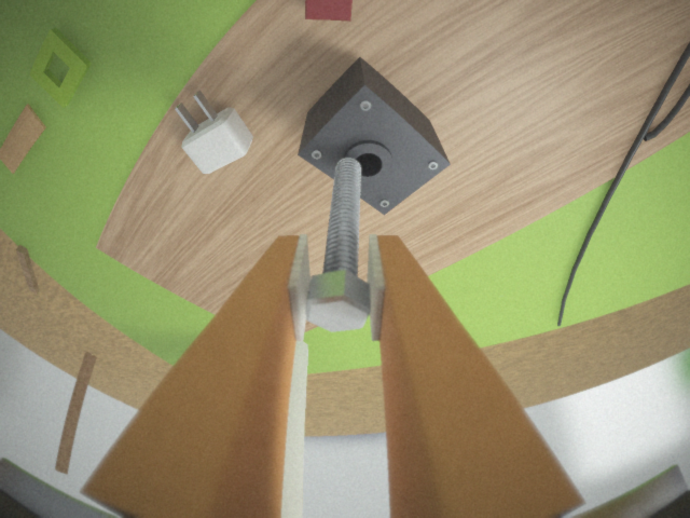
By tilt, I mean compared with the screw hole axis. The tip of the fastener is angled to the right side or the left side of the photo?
It is angled to the right side.
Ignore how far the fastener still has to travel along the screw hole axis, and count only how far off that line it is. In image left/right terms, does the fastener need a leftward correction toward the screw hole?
No
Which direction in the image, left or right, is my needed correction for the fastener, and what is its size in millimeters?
Right, 7.7 mm
